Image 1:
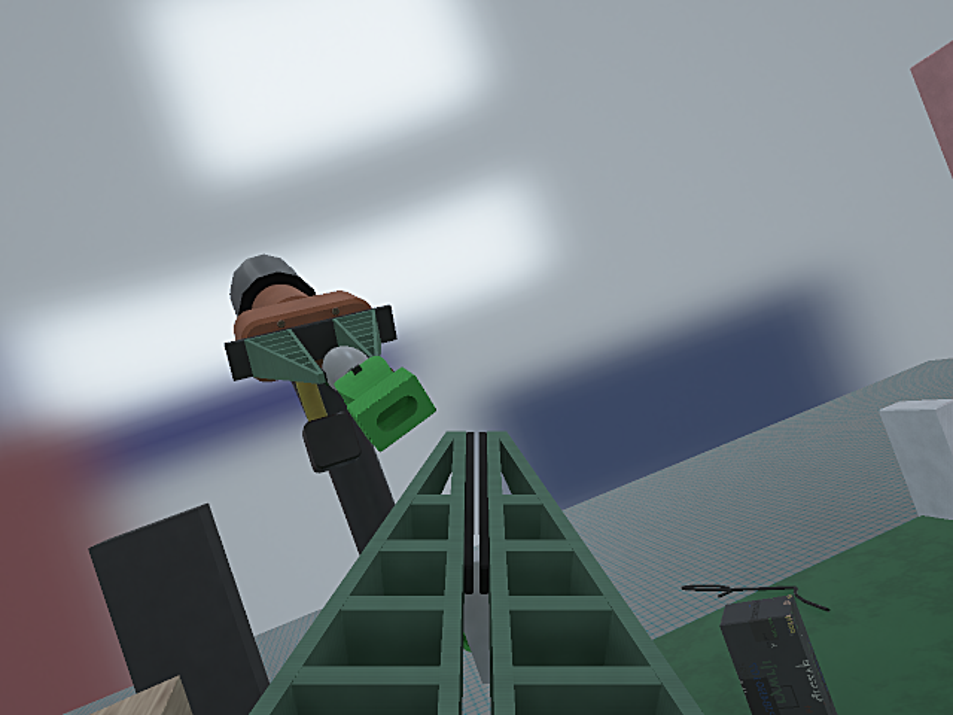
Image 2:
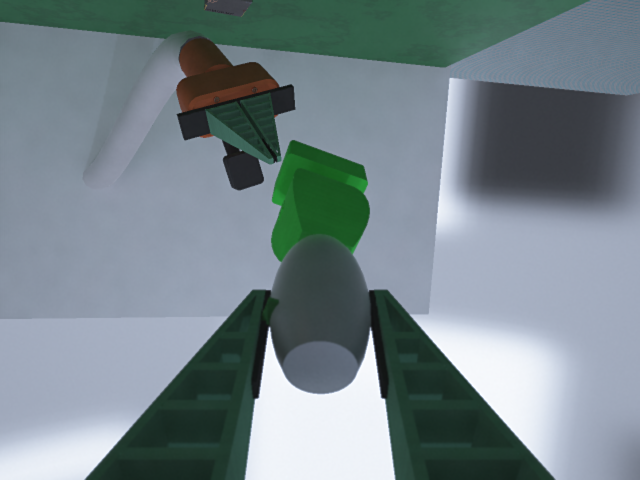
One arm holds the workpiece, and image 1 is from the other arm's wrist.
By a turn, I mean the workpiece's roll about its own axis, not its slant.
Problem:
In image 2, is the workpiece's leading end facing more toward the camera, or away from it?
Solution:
away
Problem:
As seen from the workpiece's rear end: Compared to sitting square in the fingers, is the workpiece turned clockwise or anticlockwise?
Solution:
clockwise
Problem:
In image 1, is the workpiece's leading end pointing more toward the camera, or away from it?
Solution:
toward
